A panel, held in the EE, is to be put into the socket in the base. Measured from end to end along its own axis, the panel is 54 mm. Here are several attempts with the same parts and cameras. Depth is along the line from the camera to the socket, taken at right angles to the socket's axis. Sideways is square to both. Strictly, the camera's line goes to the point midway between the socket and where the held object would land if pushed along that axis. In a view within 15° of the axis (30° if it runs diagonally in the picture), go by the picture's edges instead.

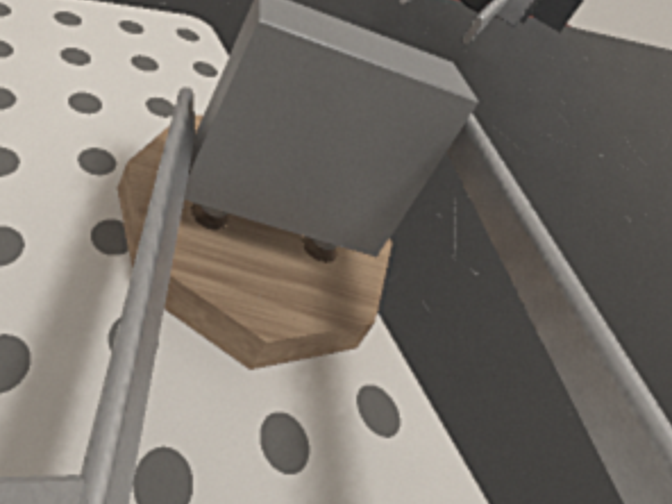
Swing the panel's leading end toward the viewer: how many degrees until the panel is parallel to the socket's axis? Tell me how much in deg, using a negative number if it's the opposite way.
0

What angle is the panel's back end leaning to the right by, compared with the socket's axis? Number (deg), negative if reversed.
0

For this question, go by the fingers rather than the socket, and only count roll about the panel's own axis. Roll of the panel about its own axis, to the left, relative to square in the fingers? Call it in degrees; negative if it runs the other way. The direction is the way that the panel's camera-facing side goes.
0

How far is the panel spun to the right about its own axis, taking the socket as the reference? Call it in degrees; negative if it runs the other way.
0

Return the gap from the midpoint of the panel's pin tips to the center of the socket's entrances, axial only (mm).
2.4

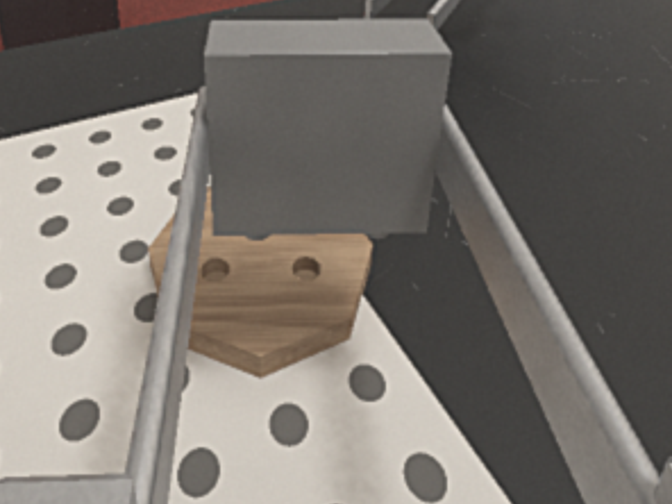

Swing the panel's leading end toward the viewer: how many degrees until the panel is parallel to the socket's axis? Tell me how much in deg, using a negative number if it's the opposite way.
0

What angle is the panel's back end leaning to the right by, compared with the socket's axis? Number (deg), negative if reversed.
0

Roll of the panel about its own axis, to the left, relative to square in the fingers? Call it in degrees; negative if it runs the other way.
0

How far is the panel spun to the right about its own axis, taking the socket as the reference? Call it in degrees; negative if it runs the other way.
0

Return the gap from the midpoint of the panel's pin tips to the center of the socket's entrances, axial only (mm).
41.6

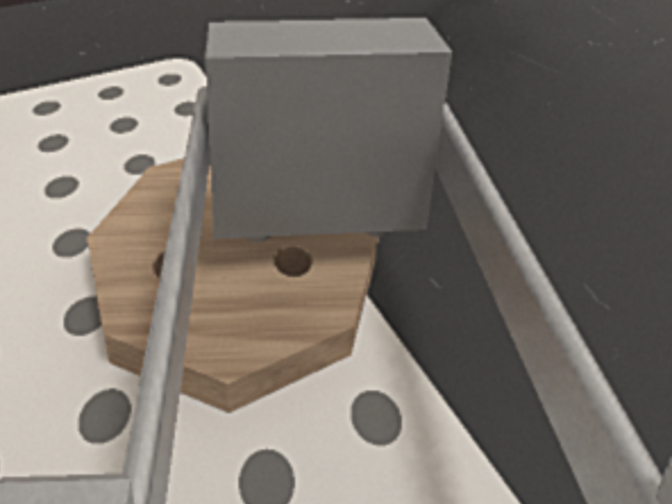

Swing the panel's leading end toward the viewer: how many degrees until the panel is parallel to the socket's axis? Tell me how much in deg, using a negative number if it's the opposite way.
0

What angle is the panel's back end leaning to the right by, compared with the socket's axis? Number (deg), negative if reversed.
0

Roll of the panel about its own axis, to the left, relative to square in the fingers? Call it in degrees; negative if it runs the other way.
-2

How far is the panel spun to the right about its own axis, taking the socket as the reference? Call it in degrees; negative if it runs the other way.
1

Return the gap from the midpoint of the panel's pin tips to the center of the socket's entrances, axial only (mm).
5.1

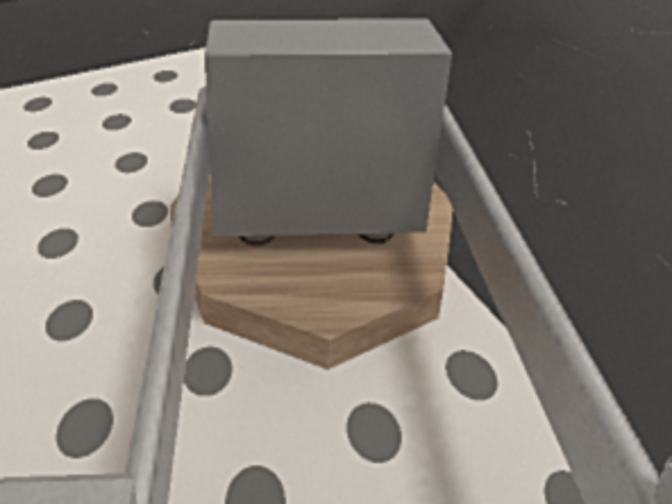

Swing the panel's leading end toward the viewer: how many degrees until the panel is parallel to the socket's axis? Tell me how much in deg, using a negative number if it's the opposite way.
0

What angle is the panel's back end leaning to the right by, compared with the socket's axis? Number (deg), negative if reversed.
0

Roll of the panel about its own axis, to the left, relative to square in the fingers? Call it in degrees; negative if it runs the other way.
0

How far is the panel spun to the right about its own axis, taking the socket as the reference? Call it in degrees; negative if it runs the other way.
0

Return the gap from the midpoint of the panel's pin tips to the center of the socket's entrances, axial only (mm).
0.2

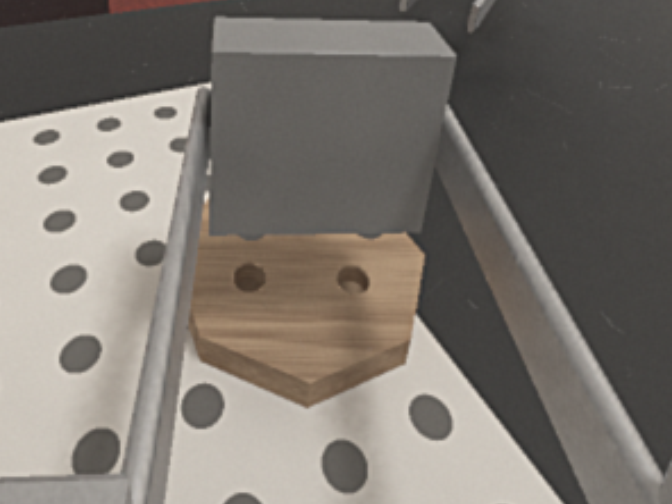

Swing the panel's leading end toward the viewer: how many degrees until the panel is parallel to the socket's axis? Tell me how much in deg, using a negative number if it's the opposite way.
0

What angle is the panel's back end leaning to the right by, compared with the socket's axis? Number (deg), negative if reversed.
0

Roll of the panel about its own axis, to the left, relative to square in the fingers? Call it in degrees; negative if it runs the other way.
-3

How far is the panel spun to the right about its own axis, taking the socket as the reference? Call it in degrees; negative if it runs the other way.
3

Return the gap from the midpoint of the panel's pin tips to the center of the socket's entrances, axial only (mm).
26.1

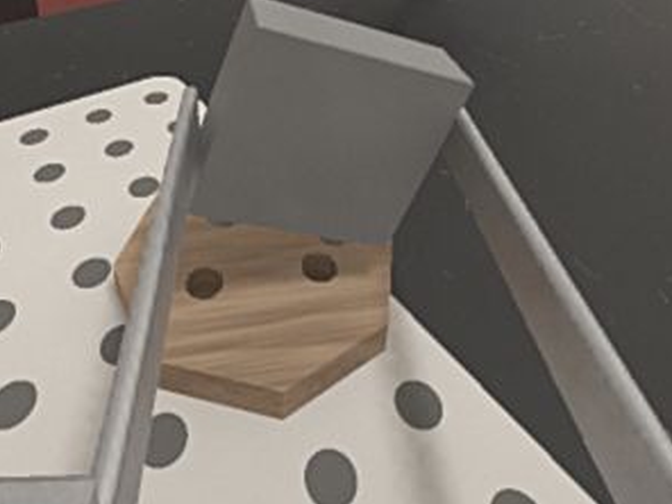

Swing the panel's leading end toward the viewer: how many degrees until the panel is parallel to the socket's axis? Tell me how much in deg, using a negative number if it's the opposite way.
-2

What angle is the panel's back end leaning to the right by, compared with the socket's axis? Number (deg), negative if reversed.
20

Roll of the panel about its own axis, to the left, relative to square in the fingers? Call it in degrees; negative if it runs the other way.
-7

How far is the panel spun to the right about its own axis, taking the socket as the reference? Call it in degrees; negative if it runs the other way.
-1

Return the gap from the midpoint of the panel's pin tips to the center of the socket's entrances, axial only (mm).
13.9

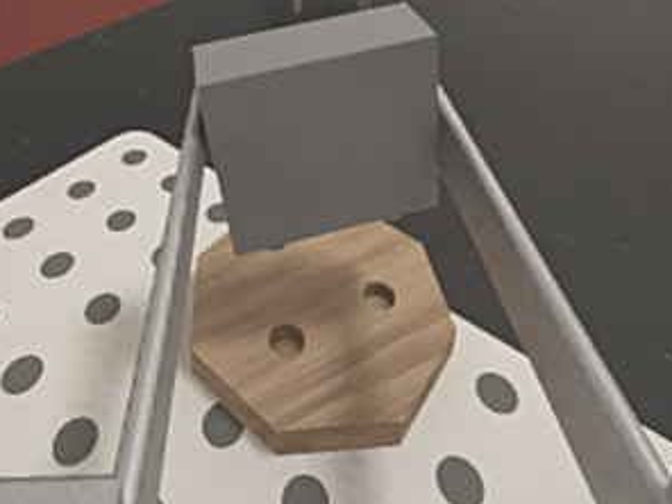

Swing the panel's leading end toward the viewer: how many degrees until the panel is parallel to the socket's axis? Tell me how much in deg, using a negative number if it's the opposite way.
4

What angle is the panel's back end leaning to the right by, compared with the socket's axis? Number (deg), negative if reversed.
-7

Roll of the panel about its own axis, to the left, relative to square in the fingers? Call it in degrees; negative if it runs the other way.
-9

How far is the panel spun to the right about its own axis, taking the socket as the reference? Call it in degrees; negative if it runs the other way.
-16

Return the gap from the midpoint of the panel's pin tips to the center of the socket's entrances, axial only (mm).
30.2

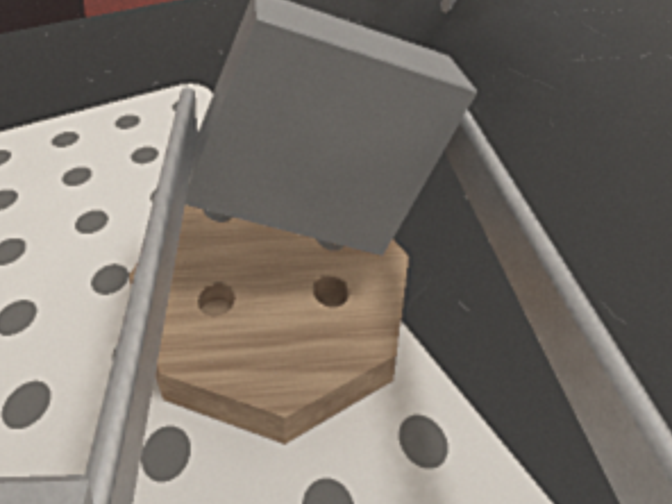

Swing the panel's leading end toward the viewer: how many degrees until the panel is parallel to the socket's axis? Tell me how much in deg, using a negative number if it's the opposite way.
-3

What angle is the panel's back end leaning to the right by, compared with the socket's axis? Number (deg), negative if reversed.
21

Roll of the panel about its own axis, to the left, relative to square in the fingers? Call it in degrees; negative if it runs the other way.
-2

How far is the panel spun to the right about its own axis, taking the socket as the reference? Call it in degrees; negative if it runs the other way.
-1

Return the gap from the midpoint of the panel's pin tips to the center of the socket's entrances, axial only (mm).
19.6
